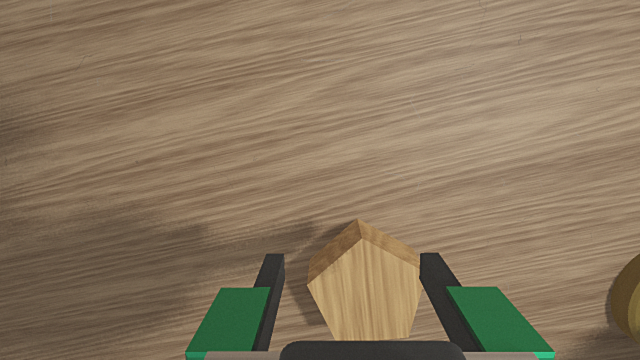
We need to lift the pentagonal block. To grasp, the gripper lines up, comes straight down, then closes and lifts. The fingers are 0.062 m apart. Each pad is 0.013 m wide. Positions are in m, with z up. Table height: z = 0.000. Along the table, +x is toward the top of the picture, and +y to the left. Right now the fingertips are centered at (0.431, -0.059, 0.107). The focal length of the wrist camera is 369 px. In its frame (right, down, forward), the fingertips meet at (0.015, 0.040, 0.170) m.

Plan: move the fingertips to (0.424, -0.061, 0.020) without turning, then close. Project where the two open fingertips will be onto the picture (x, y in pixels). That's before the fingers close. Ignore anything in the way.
(302, 219) and (391, 218)

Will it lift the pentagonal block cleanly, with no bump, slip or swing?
No.
